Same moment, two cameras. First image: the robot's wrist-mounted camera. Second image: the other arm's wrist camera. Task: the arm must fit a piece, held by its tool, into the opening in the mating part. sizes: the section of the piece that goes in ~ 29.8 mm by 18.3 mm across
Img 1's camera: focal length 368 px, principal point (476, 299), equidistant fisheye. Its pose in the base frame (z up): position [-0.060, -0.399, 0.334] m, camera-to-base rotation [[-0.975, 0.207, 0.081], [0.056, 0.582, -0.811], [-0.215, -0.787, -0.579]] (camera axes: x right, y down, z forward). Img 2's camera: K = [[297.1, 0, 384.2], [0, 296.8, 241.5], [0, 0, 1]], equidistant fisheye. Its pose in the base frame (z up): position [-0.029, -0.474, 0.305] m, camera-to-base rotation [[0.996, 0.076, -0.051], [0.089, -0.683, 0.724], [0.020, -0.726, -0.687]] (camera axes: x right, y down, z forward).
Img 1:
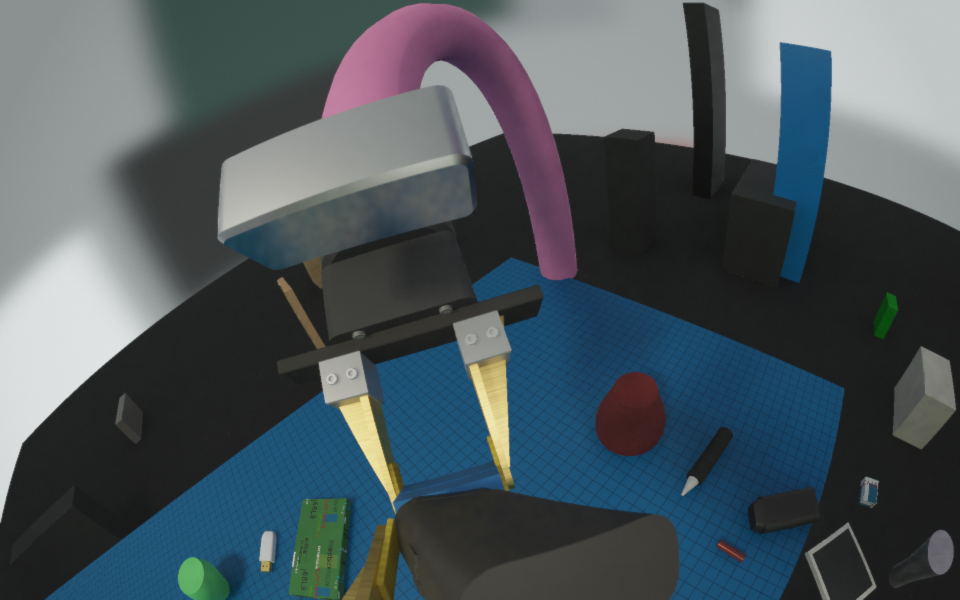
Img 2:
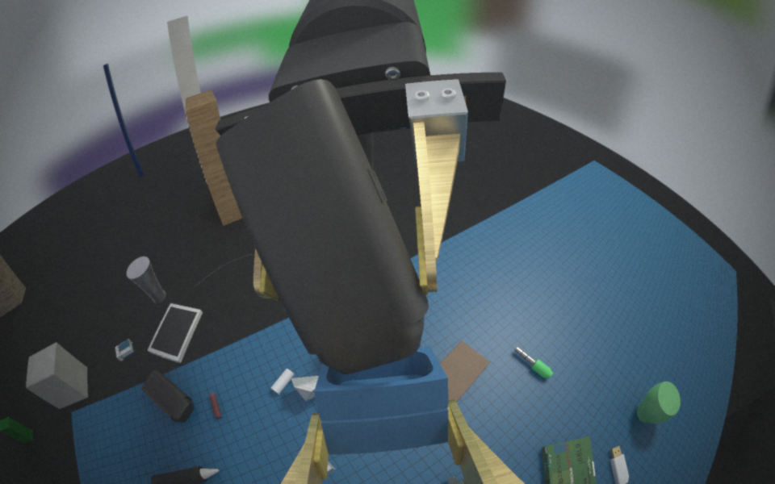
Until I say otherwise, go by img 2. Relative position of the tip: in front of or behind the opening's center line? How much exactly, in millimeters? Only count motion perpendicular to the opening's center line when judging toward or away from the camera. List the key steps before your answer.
Img 2: tip at (379, 352), opening at (379, 367)
Img 1: tip at (450, 519), opening at (456, 522)
Let g be the gap along the axis, d the offset away from img 2's camera, and s the offset to the right in img 2
s ≈ 0.6 mm
In img 2 it looks 4.1 mm out along the axis: 0.89 g + 0.45 d = 4.1
In img 1 it looks -0.8 mm out along the axis: 0.34 g + 0.88 d + 0.33 s = -0.8
Solving: g = 6.4 mm, d = -3.6 mm
So: in front, 3.6 mm
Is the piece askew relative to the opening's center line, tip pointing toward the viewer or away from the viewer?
away
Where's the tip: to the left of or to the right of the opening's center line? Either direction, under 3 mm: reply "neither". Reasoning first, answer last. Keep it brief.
Tip at (379, 352), opening at (379, 367)
Gap along the axis ≈ 6.4 mm
Pushed straight in, it lands at (381, 372)
Its miss has a component of 2.2 px to the right
Scale that way ≈ 3.49 px/mm
Offset = 2.2 / 3.49 = 0.6 mm
So: neither
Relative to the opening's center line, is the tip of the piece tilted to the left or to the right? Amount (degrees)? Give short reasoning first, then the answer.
Tip at (379, 352)
50 mm back along its center line: (300, 181)
If it were straight, that would be at (363, 167)
The difference has a component of 62.5 px to the left
At about 3.89 px/mm, that's 62.5 / 3.89 = 16.1 mm
Its back end leans asin(16.1 / 50) = 19° that way, so its tip points to the right
So: right, 19°
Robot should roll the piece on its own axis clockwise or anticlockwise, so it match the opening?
anticlockwise
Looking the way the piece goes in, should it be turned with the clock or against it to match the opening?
Against it
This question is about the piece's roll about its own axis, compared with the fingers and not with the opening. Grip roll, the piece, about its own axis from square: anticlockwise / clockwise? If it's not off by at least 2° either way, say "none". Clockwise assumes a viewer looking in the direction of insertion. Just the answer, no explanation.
none
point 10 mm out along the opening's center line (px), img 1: (456, 533)
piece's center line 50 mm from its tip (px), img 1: (524, 565)
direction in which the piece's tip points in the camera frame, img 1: [-0.32, 0.38, 0.87]
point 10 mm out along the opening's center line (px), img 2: (375, 336)
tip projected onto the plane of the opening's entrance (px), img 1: (451, 512)
